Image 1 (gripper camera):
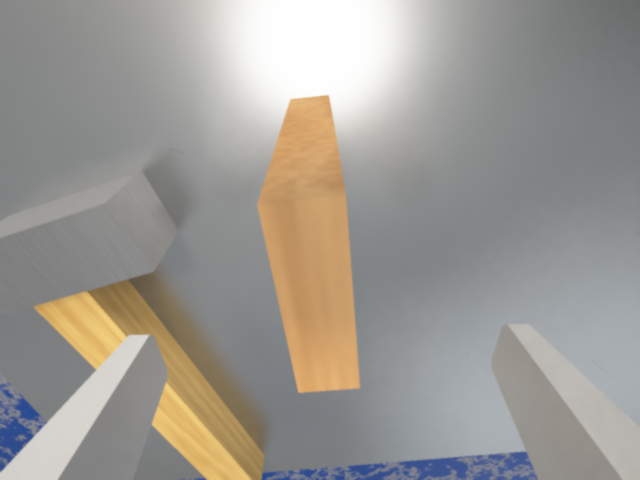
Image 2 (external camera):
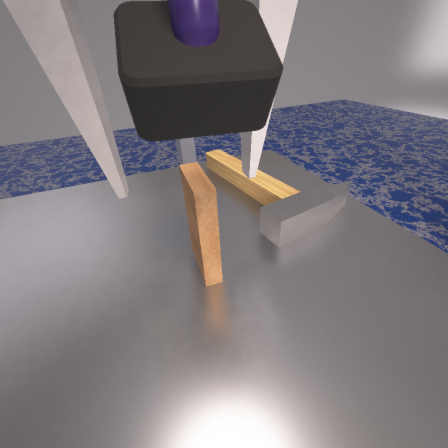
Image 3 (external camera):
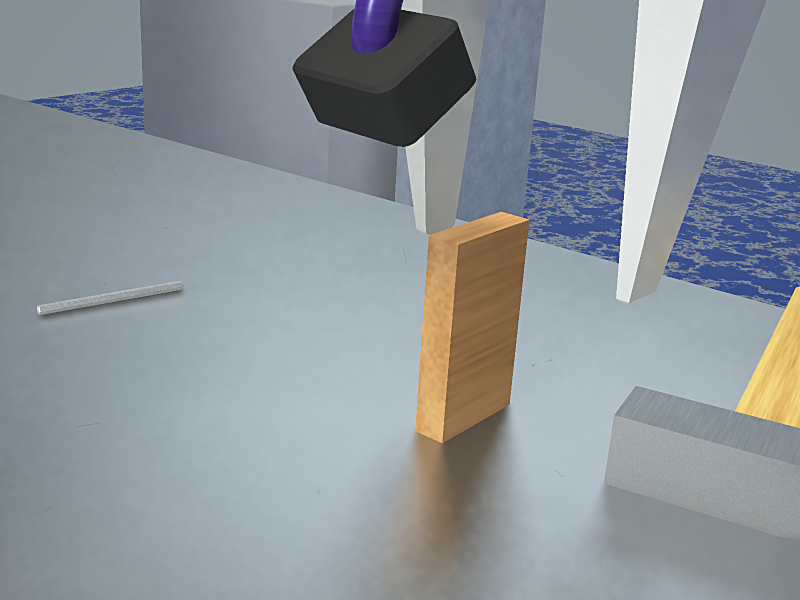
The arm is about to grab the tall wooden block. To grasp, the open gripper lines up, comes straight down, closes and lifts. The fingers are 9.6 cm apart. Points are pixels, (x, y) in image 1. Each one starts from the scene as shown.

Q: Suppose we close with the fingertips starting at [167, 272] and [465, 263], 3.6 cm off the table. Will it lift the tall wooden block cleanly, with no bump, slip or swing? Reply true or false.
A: true

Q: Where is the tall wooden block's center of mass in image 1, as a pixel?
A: [317, 211]

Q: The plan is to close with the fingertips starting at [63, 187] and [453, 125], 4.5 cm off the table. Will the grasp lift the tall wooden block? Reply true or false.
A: true

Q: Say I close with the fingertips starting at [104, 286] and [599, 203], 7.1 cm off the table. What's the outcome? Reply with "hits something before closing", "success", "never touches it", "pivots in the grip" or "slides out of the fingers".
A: success
